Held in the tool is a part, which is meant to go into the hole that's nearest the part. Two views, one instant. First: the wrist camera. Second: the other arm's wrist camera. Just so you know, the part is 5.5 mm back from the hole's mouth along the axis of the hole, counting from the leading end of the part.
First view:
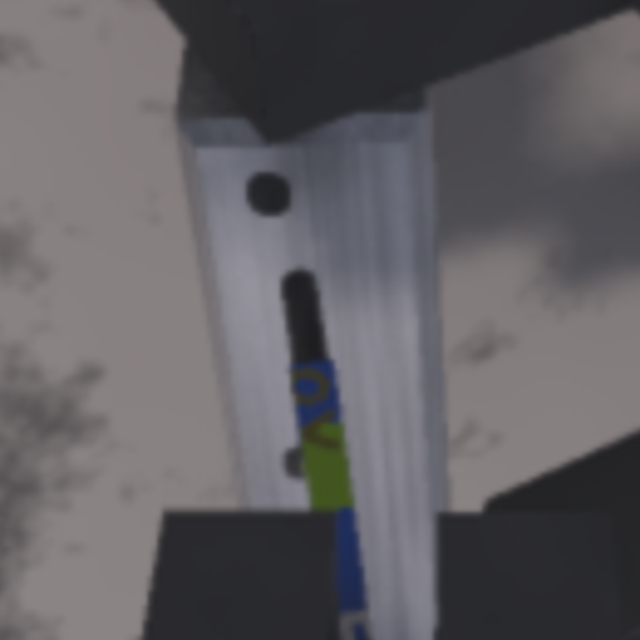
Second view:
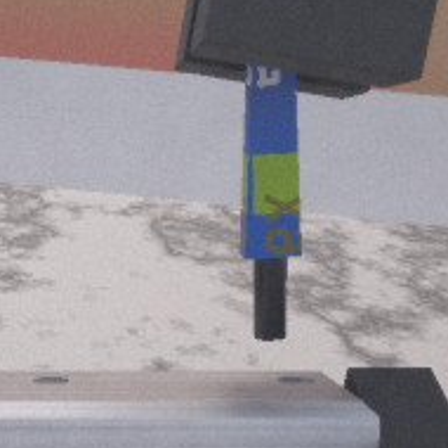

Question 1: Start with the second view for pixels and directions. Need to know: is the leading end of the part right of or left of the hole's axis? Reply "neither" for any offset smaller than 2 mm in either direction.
left

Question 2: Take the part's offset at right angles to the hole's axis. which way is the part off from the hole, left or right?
left

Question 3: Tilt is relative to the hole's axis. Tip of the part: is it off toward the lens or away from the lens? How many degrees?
Away from the lens, 9°

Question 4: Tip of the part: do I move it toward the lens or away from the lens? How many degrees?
Toward the lens, 9°

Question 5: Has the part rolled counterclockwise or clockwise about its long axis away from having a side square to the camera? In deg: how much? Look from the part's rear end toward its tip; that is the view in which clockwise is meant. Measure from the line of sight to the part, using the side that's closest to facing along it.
Can't tell exactly from this view: somewhere between 6° clockwise and 28° counterclockwise. I'd look again from closer, or from another side.

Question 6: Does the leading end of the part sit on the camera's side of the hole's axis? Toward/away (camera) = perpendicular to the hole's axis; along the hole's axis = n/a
yes

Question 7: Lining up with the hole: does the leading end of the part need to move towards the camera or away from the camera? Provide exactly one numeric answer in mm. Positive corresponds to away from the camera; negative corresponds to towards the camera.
3.0
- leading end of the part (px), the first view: [298, 286]
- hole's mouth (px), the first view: [268, 194]
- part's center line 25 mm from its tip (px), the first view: [343, 582]
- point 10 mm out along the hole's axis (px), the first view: [260, 293]
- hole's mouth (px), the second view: [295, 380]
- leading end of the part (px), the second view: [270, 337]
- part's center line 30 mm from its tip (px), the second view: [270, 72]
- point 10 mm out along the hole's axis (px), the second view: [298, 296]
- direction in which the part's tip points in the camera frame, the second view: [0.06, 0.97, 0.25]
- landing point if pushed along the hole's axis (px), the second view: [268, 384]
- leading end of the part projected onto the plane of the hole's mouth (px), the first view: [301, 232]
